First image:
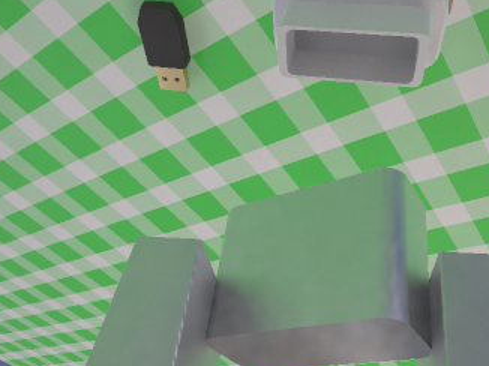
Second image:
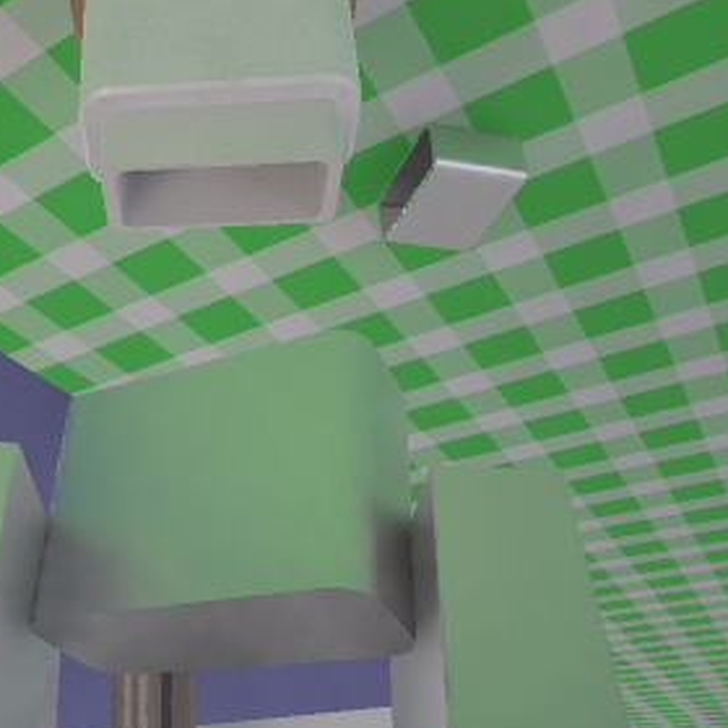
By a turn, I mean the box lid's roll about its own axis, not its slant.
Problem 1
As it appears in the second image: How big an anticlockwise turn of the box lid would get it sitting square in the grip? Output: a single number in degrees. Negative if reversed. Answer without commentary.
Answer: -26

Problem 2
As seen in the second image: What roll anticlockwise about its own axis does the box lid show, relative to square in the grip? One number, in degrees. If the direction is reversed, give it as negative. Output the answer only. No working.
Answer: 26

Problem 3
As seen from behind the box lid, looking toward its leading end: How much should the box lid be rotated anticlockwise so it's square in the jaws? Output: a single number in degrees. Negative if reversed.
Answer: -26

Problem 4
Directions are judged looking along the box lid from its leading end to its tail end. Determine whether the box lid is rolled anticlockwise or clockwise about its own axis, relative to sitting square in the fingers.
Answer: Clockwise

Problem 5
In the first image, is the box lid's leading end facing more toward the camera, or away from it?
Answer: Away
